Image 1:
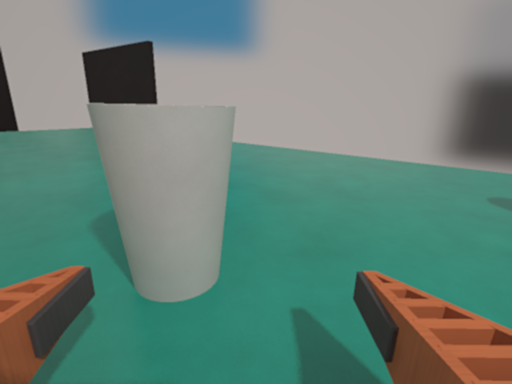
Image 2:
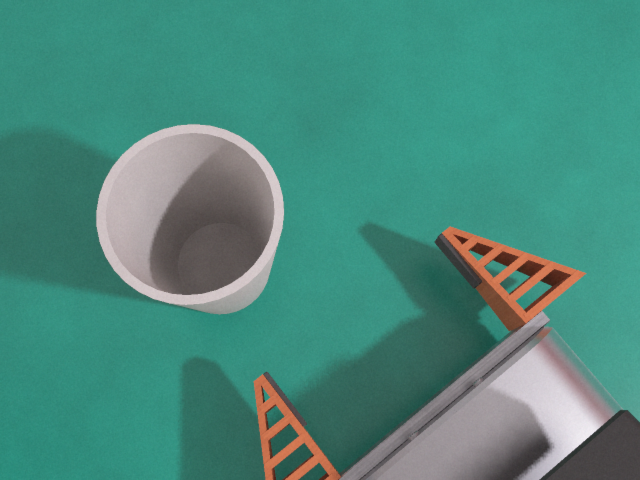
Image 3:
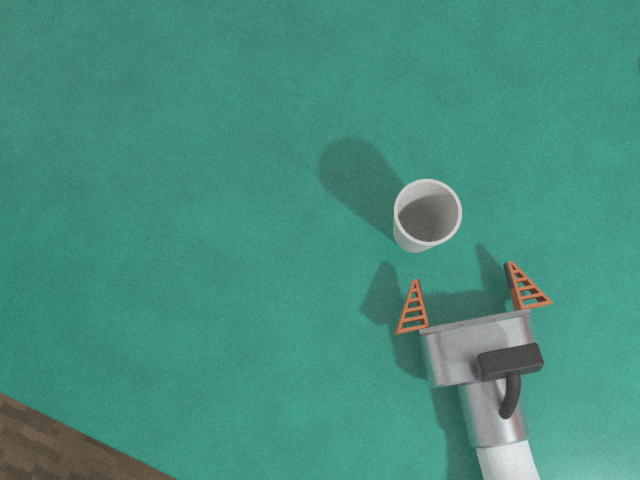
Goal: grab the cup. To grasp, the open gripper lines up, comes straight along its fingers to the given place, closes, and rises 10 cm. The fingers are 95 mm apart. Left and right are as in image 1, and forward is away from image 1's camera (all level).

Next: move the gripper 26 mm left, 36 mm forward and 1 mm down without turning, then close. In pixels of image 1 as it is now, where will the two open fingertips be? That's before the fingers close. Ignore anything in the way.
[80, 237] and [275, 241]

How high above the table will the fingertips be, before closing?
35 mm

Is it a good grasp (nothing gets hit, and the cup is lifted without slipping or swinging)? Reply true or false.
false

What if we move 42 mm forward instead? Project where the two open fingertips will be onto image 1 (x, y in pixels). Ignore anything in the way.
[138, 231] and [326, 234]
